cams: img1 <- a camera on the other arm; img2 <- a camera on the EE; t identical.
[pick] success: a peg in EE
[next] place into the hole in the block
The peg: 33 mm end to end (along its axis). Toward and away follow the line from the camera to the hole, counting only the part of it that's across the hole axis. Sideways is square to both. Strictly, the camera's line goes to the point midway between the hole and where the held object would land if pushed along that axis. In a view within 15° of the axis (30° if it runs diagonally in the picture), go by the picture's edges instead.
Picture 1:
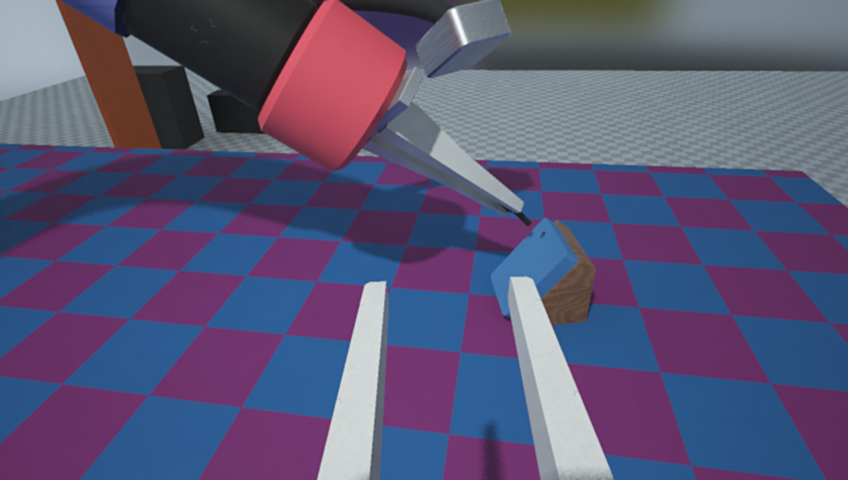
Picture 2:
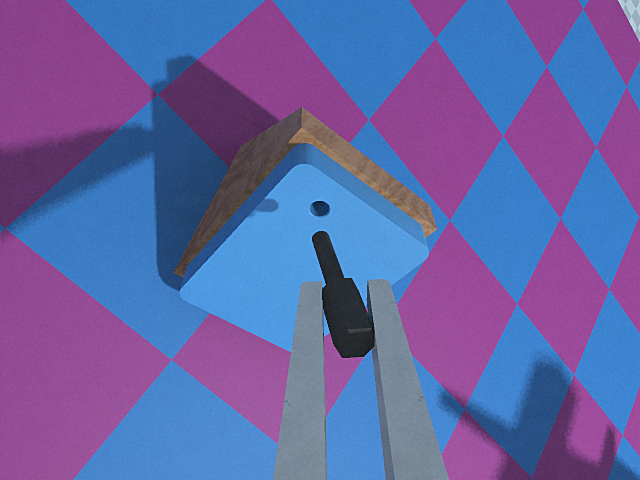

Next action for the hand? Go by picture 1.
Swing the peg's tail end 8 deg down in the image and 8 deg away from the camera, pivoting on its tip. Shift the peg 1 mm down in the image and 1 mm towards the camera. Then guide it straight in.
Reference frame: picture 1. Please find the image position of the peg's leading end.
(529, 223)
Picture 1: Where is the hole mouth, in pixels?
(542, 234)
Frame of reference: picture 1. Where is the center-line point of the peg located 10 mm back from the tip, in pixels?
(520, 215)
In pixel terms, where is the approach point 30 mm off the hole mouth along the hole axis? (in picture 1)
(508, 212)
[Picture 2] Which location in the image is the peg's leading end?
(320, 237)
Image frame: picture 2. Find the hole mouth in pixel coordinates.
(319, 209)
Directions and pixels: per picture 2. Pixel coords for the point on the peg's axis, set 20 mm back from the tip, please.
(340, 296)
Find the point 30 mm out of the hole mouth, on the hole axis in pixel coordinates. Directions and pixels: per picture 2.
(321, 297)
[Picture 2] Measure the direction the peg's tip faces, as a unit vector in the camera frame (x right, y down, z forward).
[-0.20, -0.58, 0.79]
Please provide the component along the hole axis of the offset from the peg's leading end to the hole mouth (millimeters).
13
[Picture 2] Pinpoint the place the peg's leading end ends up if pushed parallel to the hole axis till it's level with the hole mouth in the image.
(319, 204)
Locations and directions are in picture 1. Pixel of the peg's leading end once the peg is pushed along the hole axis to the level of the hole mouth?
(543, 232)
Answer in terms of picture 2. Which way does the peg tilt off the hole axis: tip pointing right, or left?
Left
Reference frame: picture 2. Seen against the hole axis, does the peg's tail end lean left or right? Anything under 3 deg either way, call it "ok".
Right
